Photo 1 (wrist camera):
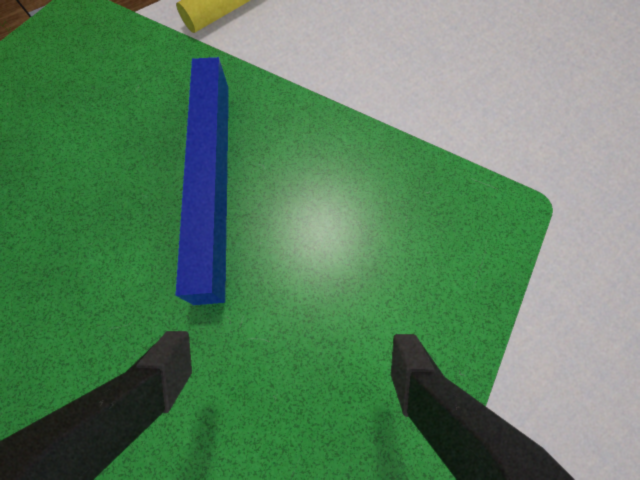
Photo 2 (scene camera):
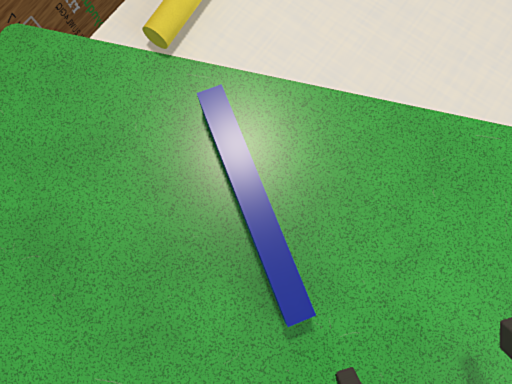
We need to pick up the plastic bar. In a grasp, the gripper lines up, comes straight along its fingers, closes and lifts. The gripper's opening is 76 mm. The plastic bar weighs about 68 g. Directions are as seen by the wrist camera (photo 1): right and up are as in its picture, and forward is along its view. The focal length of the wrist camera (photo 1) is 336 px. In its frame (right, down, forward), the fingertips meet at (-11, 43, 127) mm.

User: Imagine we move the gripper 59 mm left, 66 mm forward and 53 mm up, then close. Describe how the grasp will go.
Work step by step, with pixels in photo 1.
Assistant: Open fingertips: (132, 222) and (264, 224)
Their height above the table: 15 mm
Way in: clear.
The fingers overlap it by 20 mm from their tips.
Width at the pads: 18 mm
Once gripped, the pads press on it head-on.
Weight: about 68 g
Center of mass: (207, 171)
The pads can hold that.
Answer: It's held firmly, and lifts cleanly.

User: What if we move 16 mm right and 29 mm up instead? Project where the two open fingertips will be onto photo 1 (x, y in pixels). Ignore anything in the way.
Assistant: (232, 274) and (432, 277)

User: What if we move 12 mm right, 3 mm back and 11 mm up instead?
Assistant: (218, 326) and (424, 329)

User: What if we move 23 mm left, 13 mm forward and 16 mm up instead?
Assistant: (146, 303) and (329, 306)

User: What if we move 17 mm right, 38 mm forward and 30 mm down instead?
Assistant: (254, 387) and (409, 389)

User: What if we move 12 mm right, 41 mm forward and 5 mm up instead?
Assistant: (246, 314) and (397, 316)

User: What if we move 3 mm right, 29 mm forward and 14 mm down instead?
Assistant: (220, 362) and (384, 364)

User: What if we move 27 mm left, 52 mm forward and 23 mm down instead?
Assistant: (177, 363) and (319, 365)

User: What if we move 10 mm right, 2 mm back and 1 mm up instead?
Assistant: (216, 352) and (420, 355)
